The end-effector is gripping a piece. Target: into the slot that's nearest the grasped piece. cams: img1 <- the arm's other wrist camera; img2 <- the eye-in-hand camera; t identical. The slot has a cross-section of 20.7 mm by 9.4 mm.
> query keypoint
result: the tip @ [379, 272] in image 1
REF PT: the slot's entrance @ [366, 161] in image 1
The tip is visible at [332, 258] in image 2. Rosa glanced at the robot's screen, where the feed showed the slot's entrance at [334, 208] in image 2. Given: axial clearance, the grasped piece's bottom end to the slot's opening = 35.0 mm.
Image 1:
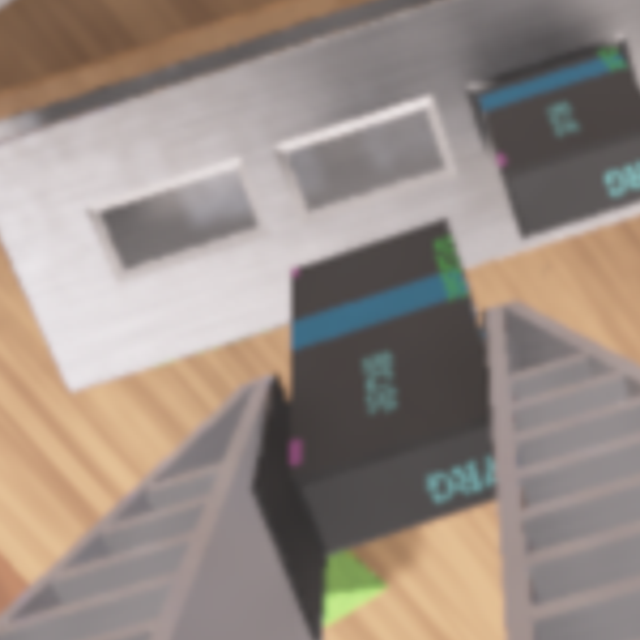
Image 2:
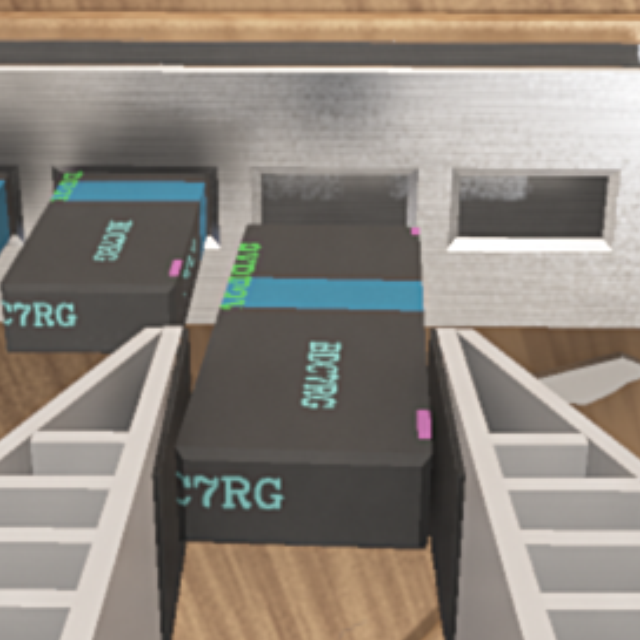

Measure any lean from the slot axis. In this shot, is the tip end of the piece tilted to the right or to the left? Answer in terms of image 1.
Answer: It's tilted to the left.

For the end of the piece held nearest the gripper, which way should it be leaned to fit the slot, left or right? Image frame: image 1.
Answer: left
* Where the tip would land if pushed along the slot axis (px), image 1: [378, 194]
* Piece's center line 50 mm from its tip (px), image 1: [404, 441]
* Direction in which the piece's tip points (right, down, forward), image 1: [-0.12, -0.41, 0.91]
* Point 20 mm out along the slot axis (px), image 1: [365, 201]

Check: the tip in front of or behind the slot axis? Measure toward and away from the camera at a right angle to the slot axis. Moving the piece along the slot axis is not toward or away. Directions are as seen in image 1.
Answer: Behind
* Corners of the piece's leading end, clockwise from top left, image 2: [254, 228], [412, 231], [410, 289], [254, 285]

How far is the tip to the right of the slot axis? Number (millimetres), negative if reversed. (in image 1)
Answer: +1.7

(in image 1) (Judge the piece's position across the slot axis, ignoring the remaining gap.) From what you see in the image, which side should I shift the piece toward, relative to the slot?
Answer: The left
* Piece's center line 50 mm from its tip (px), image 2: [309, 446]
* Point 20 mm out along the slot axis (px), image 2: [333, 256]
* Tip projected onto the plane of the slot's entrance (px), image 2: [333, 173]
